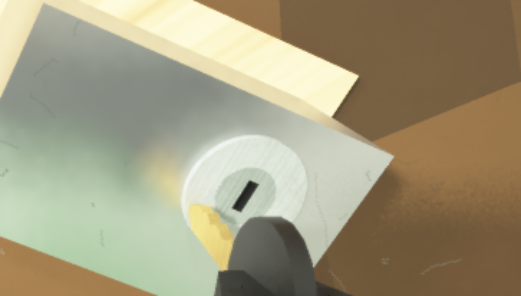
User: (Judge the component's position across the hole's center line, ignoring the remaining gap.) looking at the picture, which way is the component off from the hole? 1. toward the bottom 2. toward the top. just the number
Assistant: 1
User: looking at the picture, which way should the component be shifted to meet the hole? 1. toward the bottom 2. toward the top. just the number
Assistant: 2
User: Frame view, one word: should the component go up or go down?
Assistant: up
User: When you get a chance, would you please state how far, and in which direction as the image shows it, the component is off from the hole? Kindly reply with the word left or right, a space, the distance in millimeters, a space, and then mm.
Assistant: left 10.0 mm
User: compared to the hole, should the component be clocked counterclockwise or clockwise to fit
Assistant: clockwise
